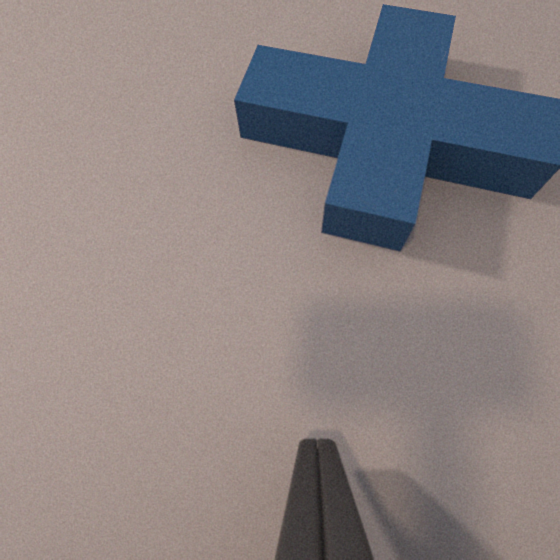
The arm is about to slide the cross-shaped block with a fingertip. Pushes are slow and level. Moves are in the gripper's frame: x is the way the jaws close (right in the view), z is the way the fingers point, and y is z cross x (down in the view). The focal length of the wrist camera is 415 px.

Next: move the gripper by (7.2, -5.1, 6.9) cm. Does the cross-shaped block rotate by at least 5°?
Yes.
